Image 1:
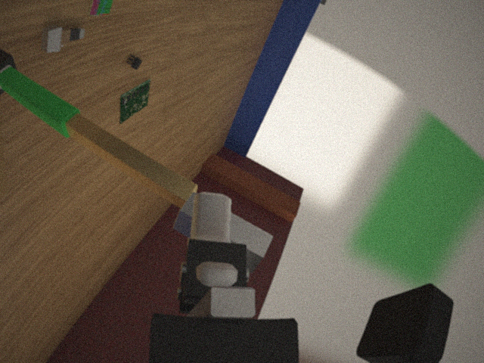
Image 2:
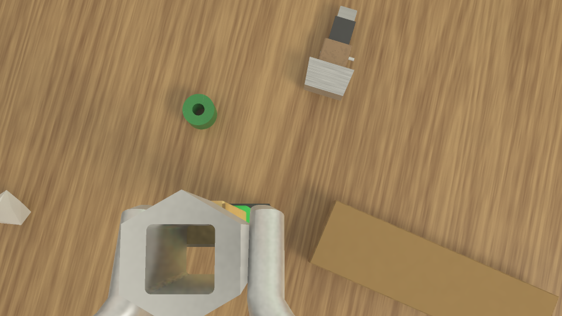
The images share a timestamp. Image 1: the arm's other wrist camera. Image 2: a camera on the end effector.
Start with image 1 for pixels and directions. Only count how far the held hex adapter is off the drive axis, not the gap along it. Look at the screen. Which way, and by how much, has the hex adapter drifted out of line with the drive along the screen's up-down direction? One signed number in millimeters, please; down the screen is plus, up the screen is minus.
+5.6 mm

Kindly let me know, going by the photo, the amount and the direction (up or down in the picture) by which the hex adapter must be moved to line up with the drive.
Up, 5.6 mm

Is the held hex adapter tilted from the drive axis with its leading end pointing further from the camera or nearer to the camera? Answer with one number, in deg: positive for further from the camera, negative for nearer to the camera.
0

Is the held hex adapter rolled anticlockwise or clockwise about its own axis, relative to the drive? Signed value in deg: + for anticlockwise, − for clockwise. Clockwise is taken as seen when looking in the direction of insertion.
0

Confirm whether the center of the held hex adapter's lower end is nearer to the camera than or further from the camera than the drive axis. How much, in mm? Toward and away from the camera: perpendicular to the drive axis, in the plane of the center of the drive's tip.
Nearer, 0.5 mm

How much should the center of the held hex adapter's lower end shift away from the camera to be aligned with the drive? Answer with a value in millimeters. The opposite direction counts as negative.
0.5
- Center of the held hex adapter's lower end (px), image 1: [185, 209]
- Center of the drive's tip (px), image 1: [191, 198]
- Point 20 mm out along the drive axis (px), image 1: [232, 221]
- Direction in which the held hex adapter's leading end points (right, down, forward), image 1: [-0.87, -0.49, 0.05]
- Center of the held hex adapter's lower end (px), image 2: [210, 249]
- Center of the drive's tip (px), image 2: [201, 223]
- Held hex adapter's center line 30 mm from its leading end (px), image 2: [187, 256]
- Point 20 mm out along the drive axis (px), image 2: [186, 222]
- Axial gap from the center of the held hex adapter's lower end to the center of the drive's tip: 0.1 mm
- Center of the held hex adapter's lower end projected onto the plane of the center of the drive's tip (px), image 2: [210, 249]
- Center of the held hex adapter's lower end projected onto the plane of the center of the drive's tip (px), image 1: [184, 209]

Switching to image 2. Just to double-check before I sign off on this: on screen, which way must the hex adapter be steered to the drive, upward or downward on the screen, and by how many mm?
Upward, 5.3 mm

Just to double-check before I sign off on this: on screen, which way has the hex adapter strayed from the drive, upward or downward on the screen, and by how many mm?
Downward, 5.3 mm
